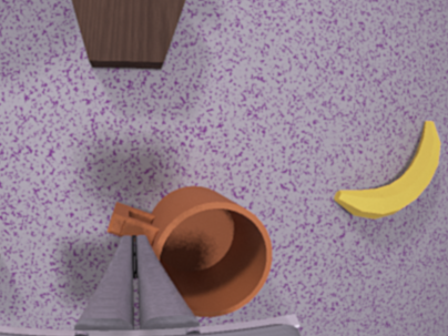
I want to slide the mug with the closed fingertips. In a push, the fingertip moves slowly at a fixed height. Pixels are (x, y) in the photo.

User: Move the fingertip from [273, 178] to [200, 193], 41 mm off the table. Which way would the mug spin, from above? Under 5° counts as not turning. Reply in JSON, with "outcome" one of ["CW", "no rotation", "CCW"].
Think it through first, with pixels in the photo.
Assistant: In the photo, it goes mostly left.
The center of mass is at [192, 239]. Projected to the push's height, it's at [194, 243].
The push's line passes above the center of mass.
Pushing left, above the center of mass, turns it counterclockwise.
Answer: {"outcome": "CCW"}
